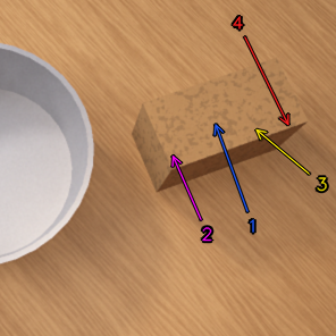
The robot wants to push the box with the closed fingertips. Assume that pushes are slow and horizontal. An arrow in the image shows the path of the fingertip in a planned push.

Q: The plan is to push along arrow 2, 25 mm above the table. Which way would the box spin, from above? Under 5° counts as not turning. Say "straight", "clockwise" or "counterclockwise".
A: clockwise

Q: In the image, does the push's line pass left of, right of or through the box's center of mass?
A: Left of it

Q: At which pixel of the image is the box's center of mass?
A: [213, 128]

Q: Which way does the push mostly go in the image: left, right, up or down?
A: up
